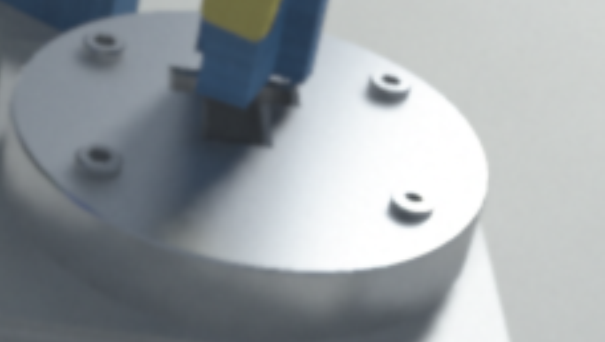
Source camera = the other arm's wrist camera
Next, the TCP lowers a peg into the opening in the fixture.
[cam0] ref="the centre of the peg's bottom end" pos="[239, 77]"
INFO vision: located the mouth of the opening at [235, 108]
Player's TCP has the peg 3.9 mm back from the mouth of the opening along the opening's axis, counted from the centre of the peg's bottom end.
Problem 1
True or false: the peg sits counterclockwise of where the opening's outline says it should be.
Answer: False.
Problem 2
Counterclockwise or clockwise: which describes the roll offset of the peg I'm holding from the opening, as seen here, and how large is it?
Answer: Clockwise, 22°.
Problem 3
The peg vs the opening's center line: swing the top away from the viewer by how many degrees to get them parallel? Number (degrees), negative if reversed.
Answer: -4
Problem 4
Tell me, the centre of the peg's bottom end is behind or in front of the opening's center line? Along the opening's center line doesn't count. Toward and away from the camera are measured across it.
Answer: behind
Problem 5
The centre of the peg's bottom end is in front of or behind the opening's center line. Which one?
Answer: behind
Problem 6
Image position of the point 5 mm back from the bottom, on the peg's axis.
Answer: [245, 47]
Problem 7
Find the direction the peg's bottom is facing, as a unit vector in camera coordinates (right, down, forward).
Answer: [-0.15, 0.86, 0.49]
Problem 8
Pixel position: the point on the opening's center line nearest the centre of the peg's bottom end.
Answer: [240, 85]
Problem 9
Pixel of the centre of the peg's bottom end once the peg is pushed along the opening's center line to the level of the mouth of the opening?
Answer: [234, 100]
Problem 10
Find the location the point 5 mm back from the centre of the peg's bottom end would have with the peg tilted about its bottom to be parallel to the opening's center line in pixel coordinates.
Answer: [245, 48]
